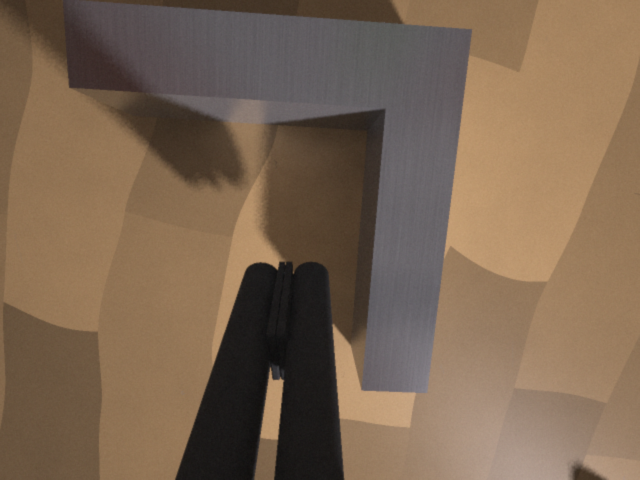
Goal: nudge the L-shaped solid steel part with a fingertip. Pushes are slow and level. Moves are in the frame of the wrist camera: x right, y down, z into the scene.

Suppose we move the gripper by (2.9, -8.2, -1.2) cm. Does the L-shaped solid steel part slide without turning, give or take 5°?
Yes.

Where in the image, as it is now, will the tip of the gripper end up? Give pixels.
(373, 27)

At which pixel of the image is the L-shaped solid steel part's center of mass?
(332, 160)
